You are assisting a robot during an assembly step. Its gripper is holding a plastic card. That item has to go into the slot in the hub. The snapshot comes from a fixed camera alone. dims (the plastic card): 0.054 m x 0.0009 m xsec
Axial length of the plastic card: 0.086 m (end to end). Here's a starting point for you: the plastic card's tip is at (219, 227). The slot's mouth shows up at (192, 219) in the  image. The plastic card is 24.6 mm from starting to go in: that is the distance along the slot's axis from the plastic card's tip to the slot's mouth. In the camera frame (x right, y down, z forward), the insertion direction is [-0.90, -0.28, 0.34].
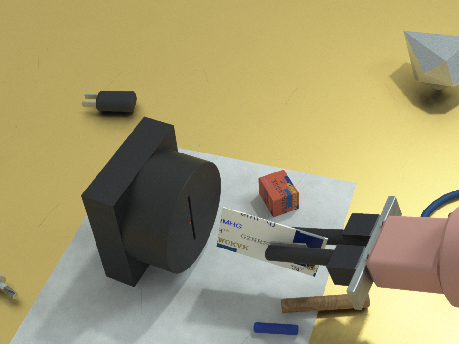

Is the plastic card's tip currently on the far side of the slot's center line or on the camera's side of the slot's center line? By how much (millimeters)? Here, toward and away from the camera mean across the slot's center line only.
Unclear from this view: somewhere between 3.0 mm to the camera's side and 7.0 mm to the far side. I'd look again from closer, or from another side.
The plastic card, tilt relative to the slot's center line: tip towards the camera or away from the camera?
Towards
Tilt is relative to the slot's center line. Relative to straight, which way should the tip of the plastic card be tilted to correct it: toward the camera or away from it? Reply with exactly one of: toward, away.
away
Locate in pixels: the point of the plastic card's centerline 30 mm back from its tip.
(254, 238)
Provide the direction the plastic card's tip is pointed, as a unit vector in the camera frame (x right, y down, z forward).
[-0.95, -0.28, 0.12]
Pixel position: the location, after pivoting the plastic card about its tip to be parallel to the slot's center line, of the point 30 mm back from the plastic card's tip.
(253, 238)
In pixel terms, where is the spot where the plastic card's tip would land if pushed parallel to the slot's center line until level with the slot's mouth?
(192, 218)
